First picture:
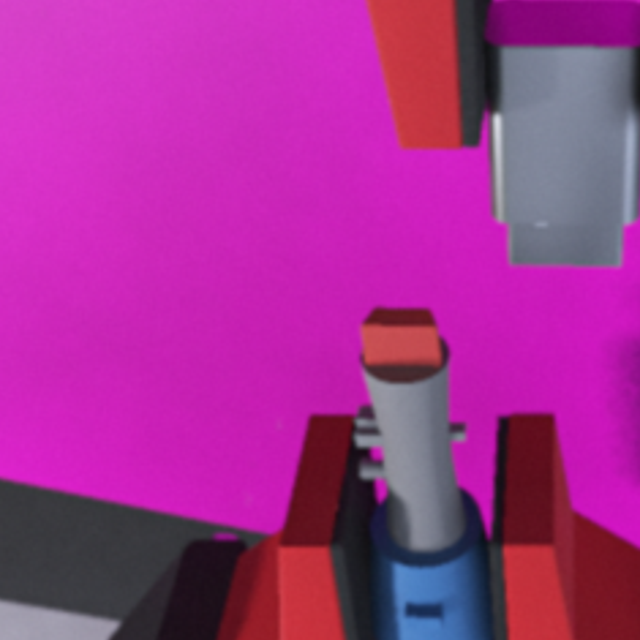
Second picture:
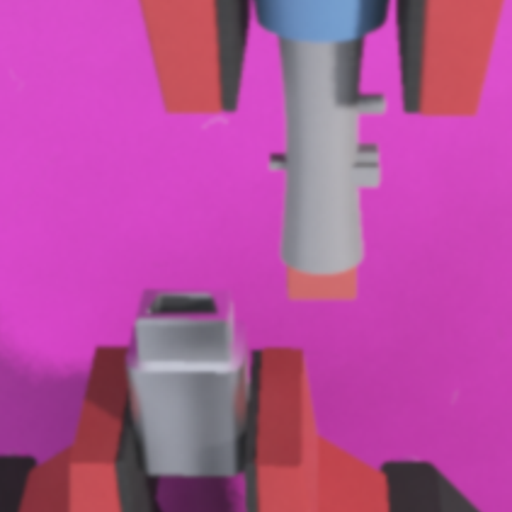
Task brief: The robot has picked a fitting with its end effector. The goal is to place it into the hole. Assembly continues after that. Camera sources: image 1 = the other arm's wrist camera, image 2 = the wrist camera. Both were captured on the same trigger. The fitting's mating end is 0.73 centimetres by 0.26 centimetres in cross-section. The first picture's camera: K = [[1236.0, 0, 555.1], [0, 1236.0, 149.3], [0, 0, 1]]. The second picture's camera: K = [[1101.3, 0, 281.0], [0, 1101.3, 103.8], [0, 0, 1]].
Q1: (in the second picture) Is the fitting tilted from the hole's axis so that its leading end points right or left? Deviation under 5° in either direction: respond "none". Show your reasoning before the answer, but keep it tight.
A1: Leading end at [321, 292]
30 mm back along its center line: [321, 37]
If it were straight, that would be at [324, 49]
The difference has a component of 1.3 px left
At about 10.71 px/mm, that's 1.3 / 10.71 = 0.1 mm
Its back end leans asin(0.1 / 30) = 0° that way
Answer: none
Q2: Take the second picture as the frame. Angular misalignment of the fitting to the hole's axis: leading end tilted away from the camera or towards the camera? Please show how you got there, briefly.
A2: Leading end at [321, 292]
30 mm back along its center line: [321, 37]
If it were straight, that would be at [324, 49]
The difference has a component of 13.6 px away from the camera
At about 5.39 px/mm, that's 13.6 / 5.39 = 2.5 mm
Its back end leans asin(2.5 / 30) = 5° that way, so its leading end points towards the camera
Answer: Towards
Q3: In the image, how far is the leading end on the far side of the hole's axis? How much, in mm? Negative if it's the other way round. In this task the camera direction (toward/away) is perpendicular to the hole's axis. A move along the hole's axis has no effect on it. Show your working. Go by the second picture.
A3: The second picture: leading end at [321, 292], hole at [183, 304]
The first picture: leading end at [400, 316], hole at [565, 250]
Let g be the gap along the axis, d the offset away from the second picture's camera, and s the offset to the right in the second picture
s ≈ 15.1 mm
In the second picture it looks -0.2 mm out along the axis: 0.73 g + 0.68 d - 0.06 s = -0.2
In the first picture it looks 6.3 mm out along the axis: 0.79 g - 0.61 d - 0.05 s = 6.3
Solving: g = 5.3 mm, d = -4.7 mm
Answer: -4.7
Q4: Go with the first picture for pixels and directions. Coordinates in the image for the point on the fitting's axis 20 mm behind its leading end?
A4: [417, 452]
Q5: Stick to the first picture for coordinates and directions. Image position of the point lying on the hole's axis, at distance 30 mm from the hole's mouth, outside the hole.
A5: [564, 471]
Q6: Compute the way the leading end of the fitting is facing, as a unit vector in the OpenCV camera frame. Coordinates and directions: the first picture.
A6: [-0.01, -0.79, -0.62]
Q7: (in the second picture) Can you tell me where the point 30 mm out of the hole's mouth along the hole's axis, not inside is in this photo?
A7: [166, 77]
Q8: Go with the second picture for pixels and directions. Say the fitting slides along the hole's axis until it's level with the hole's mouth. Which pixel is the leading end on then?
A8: [321, 329]
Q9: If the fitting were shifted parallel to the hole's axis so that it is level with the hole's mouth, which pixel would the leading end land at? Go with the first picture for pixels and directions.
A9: [396, 272]
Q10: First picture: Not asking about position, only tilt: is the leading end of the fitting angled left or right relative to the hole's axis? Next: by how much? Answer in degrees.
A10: 1° left
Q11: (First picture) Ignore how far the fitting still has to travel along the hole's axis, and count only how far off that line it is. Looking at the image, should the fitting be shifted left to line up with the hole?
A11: No
